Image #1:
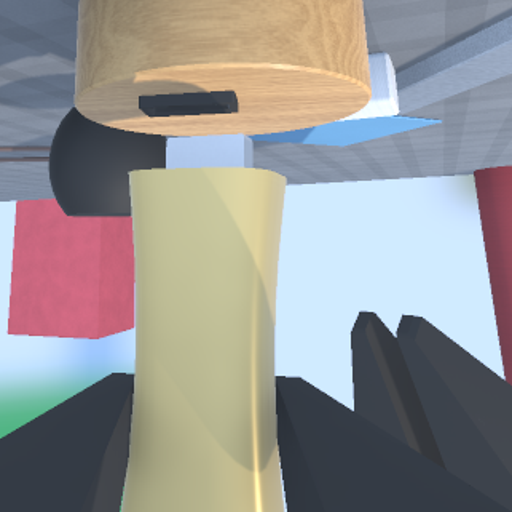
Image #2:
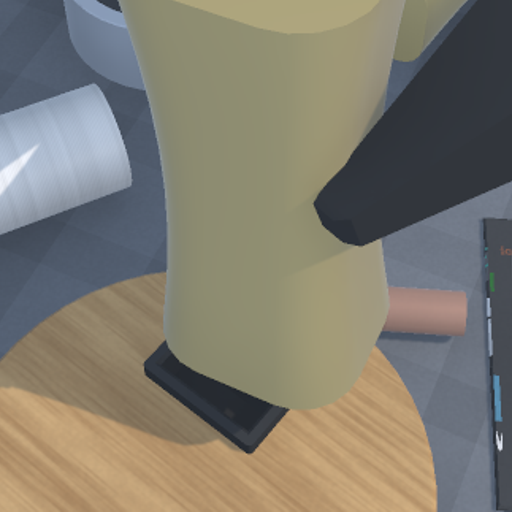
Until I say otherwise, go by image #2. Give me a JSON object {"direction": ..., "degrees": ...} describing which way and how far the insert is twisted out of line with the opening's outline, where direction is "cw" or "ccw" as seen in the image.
{"direction": "ccw", "degrees": 13.0}
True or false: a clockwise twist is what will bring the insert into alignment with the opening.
True
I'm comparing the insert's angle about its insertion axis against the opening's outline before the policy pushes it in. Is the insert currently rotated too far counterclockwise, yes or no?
Yes.
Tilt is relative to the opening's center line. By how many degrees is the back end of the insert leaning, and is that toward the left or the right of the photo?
1.6°, toward the left.
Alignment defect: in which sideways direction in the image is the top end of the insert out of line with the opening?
Left
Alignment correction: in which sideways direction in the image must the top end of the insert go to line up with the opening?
Right
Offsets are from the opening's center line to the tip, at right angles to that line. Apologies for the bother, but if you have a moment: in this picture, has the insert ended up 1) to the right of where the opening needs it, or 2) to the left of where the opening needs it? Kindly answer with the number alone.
1
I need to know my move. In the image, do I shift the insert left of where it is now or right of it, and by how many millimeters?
Left of it, 9 mm
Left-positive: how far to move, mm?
9 mm
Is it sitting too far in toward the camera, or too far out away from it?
Too far out away from it
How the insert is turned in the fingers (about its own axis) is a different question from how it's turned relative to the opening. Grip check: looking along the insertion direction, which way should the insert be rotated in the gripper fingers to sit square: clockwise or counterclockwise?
Clockwise
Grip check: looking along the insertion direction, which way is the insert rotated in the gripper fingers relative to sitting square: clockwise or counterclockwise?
Counterclockwise
